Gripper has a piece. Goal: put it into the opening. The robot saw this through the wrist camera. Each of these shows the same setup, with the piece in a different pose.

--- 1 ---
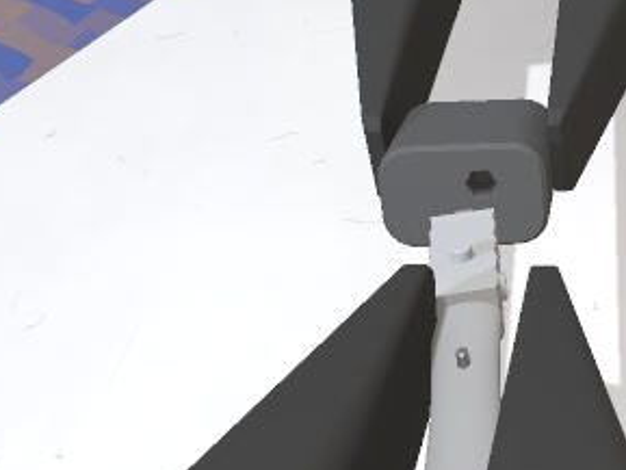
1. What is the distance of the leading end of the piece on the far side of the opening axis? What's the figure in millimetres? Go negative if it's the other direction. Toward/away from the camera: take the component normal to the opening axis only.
-1.8
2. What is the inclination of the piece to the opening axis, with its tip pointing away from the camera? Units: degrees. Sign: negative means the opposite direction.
+6

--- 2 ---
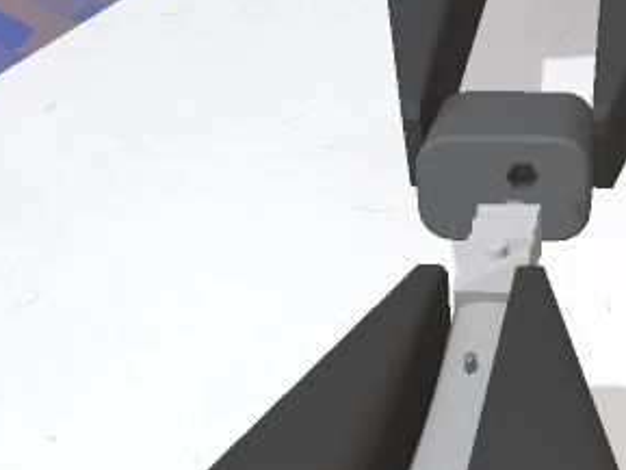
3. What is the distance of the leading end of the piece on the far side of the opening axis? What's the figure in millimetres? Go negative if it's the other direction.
0.0
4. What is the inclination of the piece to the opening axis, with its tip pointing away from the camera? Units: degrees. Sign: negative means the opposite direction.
0

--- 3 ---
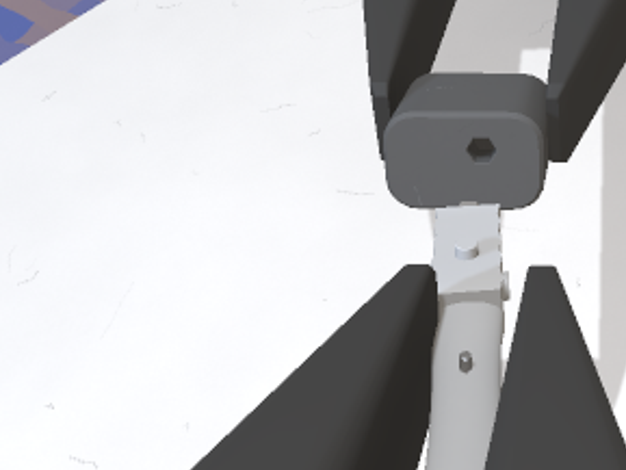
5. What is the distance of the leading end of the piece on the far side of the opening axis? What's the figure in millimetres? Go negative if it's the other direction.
-2.1
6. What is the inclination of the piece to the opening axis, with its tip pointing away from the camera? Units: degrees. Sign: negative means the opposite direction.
+3

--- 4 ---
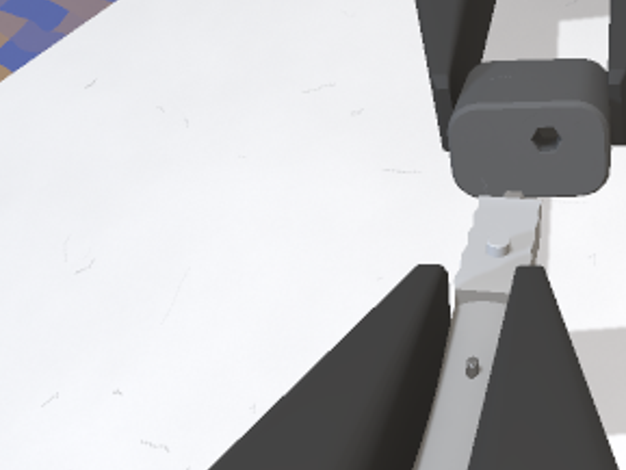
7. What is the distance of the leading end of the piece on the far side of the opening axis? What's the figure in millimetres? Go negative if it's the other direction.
-1.7
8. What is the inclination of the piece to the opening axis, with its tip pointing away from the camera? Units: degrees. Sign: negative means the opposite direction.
0

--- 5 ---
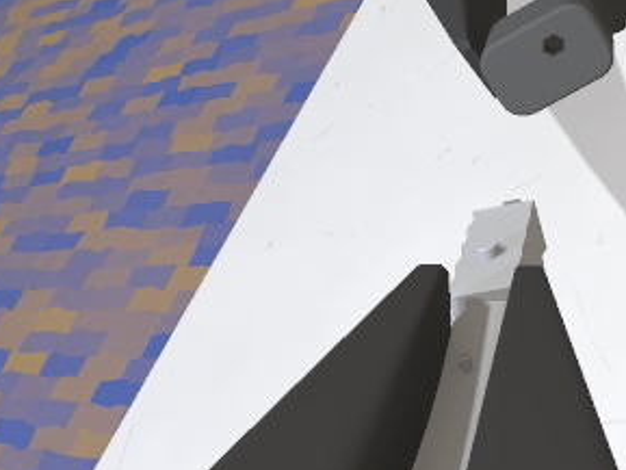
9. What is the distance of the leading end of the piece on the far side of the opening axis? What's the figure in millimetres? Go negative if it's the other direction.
+1.7
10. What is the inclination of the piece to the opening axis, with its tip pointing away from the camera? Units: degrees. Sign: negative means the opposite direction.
-1

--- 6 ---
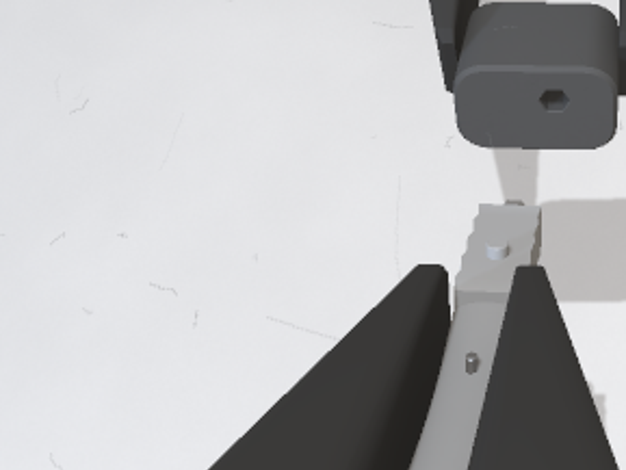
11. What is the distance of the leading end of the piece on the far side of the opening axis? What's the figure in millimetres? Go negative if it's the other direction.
+0.7
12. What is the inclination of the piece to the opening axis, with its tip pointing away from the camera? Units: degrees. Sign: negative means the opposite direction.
+17
